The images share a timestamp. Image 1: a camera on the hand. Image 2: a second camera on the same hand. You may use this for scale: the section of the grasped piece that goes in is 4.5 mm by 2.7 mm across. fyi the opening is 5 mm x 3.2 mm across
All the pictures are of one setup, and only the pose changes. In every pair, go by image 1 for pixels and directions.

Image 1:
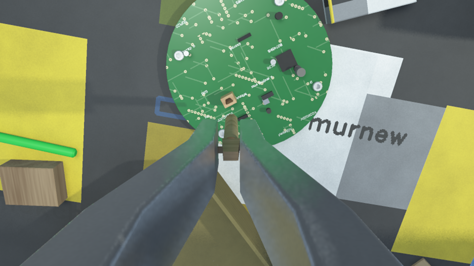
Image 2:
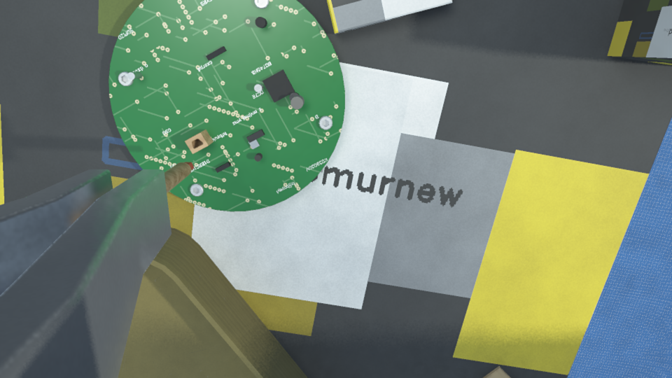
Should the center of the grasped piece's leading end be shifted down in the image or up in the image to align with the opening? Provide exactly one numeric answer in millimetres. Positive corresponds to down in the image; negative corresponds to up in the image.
-4.8
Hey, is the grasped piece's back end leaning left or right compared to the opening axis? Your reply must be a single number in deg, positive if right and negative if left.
0.8
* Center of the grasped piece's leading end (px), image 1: (231, 116)
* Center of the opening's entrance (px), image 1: (228, 100)
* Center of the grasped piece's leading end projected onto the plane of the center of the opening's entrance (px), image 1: (232, 108)

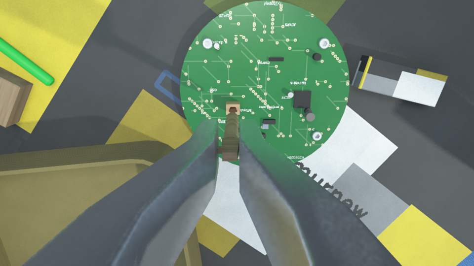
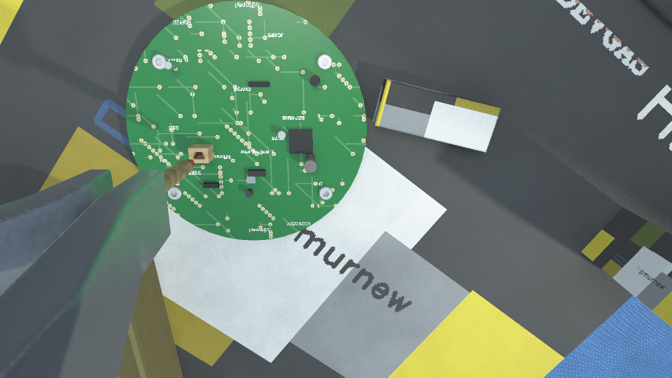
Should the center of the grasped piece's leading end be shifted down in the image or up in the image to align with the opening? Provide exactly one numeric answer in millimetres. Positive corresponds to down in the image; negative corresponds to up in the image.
0.0
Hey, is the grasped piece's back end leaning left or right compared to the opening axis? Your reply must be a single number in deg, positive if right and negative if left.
0.0
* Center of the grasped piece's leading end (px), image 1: (232, 114)
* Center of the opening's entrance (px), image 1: (232, 109)
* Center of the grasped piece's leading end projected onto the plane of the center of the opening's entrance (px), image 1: (232, 109)

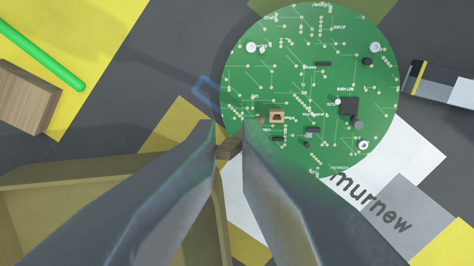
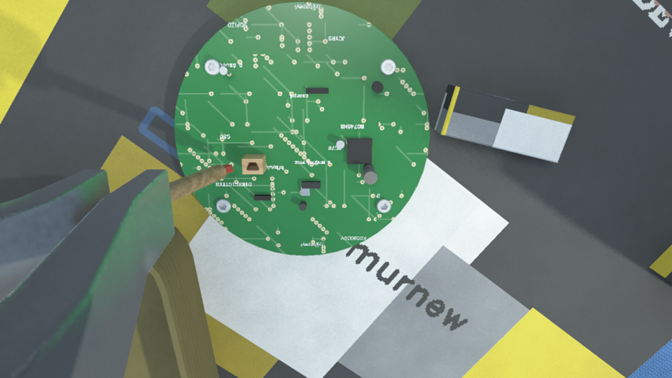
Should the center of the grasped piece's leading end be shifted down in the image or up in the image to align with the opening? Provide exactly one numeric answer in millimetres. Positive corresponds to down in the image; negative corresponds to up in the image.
0.0
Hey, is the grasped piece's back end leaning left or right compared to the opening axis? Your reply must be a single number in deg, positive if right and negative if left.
-16.2
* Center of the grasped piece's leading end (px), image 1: (260, 117)
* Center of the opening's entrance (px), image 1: (276, 117)
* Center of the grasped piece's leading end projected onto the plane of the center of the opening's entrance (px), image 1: (260, 117)

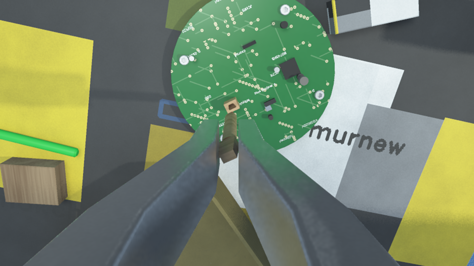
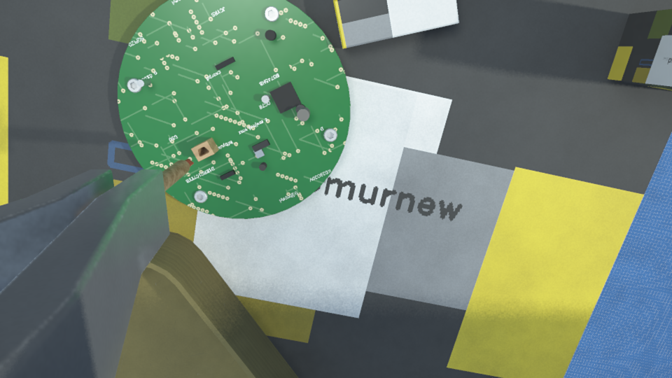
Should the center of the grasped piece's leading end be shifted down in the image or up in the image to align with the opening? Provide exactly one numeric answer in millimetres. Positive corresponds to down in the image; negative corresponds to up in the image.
0.1
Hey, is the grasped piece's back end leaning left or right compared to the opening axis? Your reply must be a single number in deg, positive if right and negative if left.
0.2
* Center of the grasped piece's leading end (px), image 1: (231, 114)
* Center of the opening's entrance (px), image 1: (231, 106)
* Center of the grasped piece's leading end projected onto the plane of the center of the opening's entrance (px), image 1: (231, 106)
